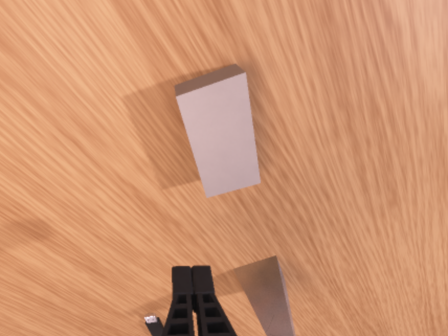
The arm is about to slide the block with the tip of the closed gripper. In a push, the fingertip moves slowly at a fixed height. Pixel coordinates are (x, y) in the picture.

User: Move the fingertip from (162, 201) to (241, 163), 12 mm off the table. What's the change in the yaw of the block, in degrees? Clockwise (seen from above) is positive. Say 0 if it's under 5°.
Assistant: -49
